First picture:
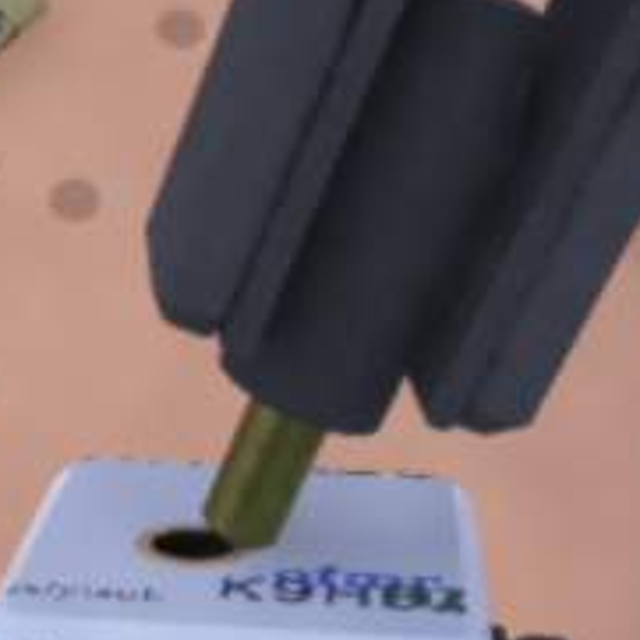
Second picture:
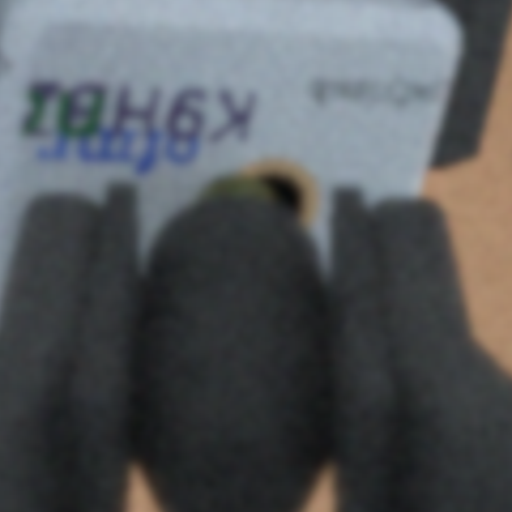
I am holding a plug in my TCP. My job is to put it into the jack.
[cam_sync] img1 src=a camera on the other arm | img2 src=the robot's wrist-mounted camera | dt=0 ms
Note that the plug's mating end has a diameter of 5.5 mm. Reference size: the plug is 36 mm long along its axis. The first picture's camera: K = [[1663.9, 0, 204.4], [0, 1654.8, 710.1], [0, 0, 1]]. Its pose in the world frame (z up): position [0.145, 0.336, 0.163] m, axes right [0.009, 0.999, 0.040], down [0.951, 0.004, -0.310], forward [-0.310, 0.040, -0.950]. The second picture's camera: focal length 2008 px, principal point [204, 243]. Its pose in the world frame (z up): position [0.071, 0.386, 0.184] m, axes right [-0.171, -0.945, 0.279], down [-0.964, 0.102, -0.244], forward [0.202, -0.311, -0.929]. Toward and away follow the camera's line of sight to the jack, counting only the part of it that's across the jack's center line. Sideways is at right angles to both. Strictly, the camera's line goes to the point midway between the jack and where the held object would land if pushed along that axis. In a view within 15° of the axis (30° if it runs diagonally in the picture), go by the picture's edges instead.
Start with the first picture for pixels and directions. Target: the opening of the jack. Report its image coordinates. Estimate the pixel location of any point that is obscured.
[192, 544]

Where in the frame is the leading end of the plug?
[235, 534]

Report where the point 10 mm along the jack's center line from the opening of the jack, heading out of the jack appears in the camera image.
[195, 401]

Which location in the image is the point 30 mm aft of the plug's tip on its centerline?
[431, 100]

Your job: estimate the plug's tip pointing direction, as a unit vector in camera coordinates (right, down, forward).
[-0.37, 0.78, 0.51]

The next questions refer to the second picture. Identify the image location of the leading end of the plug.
[234, 206]

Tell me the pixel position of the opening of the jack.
[265, 209]

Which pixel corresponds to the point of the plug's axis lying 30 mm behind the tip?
[231, 434]

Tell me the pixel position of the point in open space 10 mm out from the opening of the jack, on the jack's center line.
[319, 286]

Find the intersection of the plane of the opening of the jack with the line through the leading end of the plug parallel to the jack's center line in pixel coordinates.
[228, 197]

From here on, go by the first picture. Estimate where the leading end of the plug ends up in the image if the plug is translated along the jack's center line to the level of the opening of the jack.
[234, 551]

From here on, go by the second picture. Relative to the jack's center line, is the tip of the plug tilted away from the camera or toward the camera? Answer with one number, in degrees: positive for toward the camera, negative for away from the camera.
-16

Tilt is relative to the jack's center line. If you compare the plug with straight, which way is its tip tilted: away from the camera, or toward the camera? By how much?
Away from the camera, 16 degrees

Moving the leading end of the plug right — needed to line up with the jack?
Yes

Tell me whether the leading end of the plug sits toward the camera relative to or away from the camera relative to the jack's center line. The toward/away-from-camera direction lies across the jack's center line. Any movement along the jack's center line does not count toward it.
Toward

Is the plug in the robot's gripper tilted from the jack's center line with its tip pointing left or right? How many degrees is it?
Right, 13 degrees

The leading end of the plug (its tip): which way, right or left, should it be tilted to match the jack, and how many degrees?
Left, 13°
